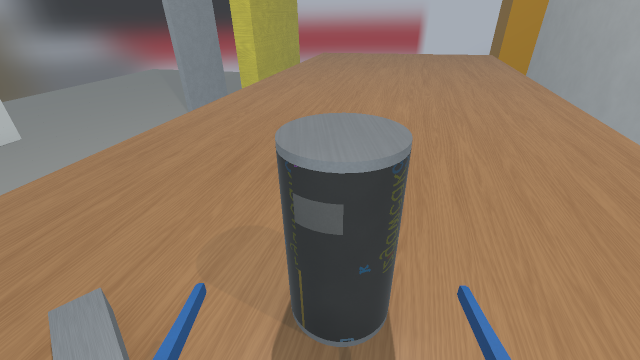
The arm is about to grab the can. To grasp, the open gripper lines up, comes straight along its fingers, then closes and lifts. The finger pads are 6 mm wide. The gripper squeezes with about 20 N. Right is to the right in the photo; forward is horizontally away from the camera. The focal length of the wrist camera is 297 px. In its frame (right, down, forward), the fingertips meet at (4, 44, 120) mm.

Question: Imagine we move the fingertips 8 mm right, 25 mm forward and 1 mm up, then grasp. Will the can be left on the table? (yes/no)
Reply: yes

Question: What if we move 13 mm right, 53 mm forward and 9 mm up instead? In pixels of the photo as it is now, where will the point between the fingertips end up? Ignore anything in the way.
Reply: (350, 198)

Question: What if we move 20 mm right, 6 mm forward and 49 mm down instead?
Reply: (369, 346)

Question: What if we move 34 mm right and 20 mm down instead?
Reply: (409, 318)

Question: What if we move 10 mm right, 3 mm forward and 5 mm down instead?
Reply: (354, 289)
